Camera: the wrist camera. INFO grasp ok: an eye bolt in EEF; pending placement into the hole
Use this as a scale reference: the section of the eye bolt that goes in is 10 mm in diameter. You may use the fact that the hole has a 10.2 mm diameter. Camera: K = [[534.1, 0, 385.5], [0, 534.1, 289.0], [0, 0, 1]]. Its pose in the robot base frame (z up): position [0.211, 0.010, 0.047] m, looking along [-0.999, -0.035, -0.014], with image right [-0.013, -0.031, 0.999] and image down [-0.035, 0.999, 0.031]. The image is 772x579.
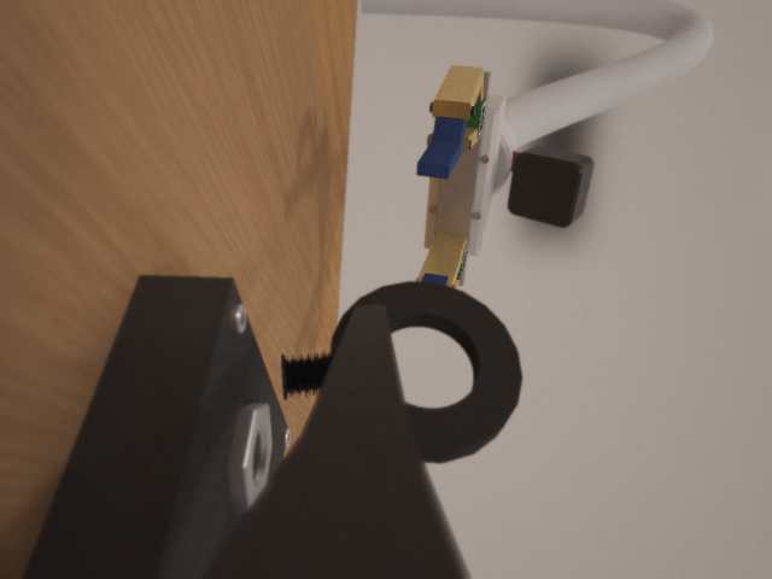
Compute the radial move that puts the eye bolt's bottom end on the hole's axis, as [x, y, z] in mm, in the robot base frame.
[1.2, 16.0, 0.0]
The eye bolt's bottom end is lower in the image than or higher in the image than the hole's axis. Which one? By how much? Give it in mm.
higher, 15.9 mm
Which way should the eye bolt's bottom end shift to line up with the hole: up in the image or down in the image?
down
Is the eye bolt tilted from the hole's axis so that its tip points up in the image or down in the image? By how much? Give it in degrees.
down, 8°
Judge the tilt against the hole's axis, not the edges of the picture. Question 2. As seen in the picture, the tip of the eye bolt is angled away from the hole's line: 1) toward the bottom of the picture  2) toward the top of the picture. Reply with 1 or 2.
1
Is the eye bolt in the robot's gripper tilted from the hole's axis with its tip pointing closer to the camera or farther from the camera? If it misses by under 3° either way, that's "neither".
closer
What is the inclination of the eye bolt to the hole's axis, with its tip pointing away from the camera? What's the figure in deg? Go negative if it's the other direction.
-10
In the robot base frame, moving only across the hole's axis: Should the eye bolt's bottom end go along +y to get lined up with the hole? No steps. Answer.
yes
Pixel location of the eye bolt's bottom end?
(282, 377)
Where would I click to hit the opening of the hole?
(260, 455)
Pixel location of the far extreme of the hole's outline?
(266, 453)
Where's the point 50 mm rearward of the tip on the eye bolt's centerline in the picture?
(505, 356)
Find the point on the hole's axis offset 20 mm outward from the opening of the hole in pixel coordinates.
(356, 458)
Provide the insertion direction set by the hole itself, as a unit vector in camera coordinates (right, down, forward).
[-1.00, -0.03, 0.01]
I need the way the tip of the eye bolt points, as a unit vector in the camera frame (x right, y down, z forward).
[-0.98, 0.06, -0.18]
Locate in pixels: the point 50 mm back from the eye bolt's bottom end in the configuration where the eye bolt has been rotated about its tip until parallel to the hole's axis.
(520, 385)
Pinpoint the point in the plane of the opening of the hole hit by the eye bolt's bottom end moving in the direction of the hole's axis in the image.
(264, 376)
